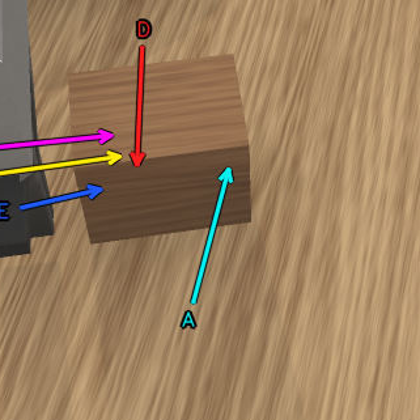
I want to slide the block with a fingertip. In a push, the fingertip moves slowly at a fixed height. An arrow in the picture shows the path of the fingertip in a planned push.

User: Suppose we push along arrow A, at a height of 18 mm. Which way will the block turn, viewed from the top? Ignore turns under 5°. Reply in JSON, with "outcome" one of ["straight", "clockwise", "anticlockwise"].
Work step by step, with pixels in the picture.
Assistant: The push goes from [193, 302] to [228, 169].
In the picture, it goes mostly up.
The center of mass is at [161, 149].
The push's line passes right of the center of mass.
Pushing up, right of the center of mass, turns it counterclockwise.
Answer: {"outcome": "anticlockwise"}
